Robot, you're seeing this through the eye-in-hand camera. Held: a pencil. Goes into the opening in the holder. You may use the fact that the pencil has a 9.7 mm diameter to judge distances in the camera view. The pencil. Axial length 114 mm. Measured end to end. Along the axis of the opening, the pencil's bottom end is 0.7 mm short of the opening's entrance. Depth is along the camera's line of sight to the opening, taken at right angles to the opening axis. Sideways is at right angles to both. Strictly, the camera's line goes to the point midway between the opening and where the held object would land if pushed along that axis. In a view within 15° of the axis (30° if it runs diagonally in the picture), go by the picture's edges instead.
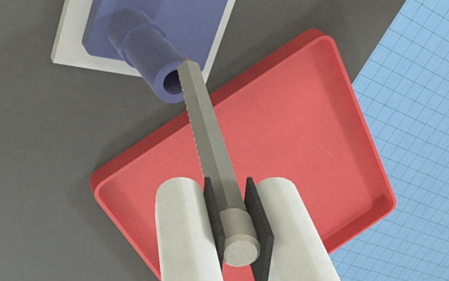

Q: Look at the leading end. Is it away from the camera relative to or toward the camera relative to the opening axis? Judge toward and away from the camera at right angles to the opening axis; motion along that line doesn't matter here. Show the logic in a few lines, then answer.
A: Leading end at (185, 58), opening at (176, 82)
Gap along the axis ≈ 0.7 mm
Pushed straight in, it lands at (184, 57)
Its miss has a component of 12.3 px toward the camera
Scale that way ≈ 2.0 px/mm
Offset = 12.3 / 2.0 = 6.2 mm
Answer: Toward

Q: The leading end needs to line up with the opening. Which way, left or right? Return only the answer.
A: Left

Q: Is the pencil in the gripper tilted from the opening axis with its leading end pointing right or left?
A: Right

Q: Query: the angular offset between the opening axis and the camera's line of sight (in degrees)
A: 33 degrees

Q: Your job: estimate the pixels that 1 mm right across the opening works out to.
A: 2.4

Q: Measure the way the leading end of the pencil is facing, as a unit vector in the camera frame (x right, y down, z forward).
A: [0.00, -0.41, 0.91]

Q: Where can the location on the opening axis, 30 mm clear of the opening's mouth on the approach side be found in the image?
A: (205, 115)
